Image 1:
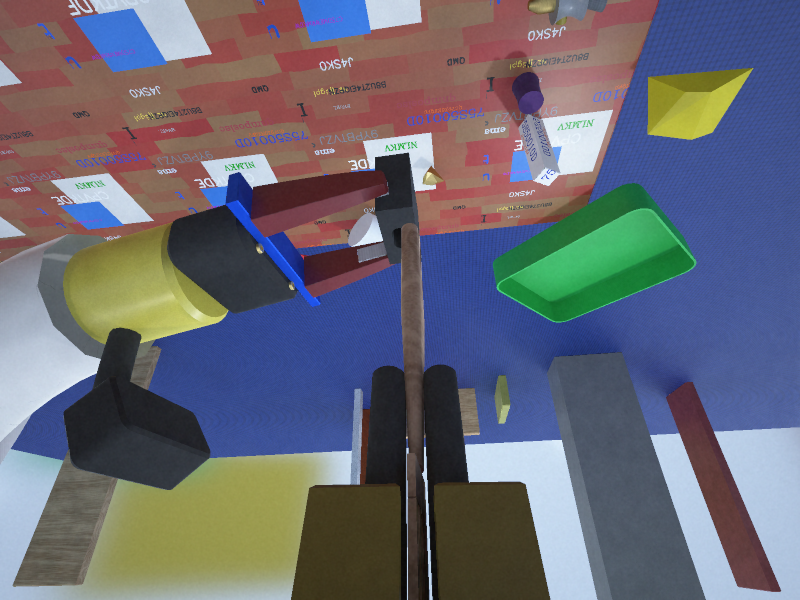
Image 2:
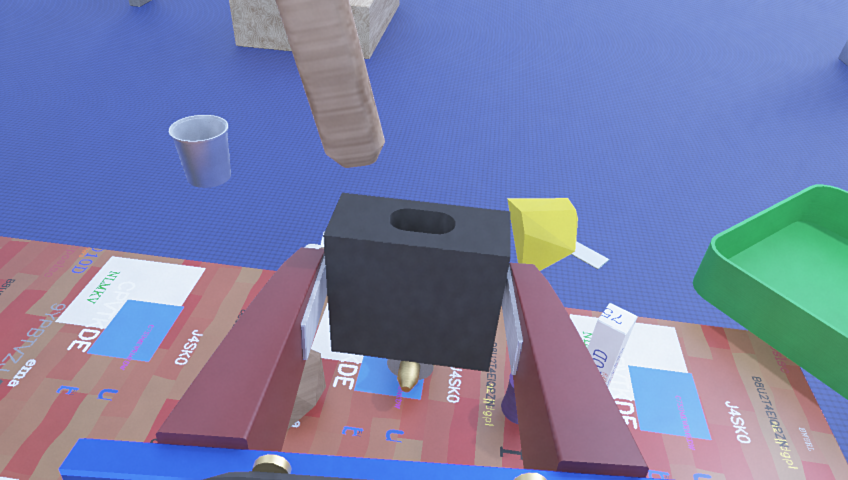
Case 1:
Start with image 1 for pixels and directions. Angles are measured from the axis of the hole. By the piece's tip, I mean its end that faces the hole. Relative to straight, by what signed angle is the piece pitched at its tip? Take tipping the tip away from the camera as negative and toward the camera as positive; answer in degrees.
-14.0°
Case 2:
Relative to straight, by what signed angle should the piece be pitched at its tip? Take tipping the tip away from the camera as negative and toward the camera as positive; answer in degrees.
+14.0°
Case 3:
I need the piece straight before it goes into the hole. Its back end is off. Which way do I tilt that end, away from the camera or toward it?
Away from the camera.
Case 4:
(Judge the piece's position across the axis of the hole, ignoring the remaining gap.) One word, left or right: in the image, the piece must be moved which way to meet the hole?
left
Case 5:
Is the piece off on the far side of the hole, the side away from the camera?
No
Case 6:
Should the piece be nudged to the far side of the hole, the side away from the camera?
Yes
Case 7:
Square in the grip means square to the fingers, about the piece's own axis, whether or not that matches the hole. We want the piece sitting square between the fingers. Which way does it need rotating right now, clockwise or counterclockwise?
It needs rotating clockwise, by 7.7°.
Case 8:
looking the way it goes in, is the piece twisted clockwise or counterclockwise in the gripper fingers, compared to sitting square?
counterclockwise
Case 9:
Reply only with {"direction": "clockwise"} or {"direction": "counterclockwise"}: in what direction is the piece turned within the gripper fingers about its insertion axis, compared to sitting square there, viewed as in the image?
{"direction": "counterclockwise"}
